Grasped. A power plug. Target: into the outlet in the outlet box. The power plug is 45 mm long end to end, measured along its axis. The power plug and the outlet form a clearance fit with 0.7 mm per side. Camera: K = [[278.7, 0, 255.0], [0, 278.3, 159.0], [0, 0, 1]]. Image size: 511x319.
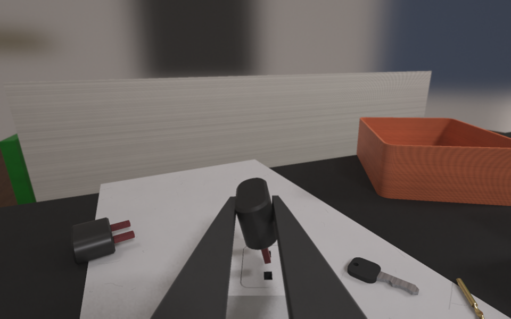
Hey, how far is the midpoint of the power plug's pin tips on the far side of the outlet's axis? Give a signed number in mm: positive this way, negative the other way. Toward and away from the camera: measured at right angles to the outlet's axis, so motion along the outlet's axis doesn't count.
5
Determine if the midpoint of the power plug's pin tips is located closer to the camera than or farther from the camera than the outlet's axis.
farther
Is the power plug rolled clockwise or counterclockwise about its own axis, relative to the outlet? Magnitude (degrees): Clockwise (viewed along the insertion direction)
counterclockwise, 1.6°
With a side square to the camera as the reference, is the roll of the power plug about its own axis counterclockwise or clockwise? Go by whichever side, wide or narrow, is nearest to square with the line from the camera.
clockwise
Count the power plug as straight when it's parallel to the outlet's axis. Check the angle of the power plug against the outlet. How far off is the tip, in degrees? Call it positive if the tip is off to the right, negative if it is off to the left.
+12.3°
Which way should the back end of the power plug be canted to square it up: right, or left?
It should be canted right.
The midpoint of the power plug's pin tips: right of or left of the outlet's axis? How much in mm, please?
0 mm
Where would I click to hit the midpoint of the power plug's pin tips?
(266, 249)
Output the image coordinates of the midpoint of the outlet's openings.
(267, 264)
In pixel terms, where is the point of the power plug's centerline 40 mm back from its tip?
(252, 199)
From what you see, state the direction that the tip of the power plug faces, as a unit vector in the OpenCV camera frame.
[0.23, 0.91, 0.33]
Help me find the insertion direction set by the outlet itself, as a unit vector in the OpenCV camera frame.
[0.02, 0.95, 0.30]
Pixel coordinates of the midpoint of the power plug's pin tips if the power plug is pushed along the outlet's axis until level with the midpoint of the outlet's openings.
(267, 259)
